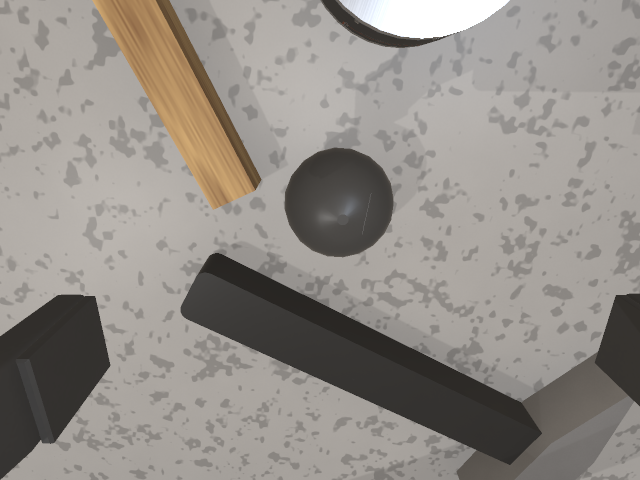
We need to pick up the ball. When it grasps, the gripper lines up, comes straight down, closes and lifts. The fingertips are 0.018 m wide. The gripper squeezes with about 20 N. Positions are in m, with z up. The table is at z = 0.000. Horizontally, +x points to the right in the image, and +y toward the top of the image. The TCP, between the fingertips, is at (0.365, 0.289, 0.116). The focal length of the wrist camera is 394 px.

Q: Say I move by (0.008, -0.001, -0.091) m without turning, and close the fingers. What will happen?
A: It's held firmly, and lifts cleanly.
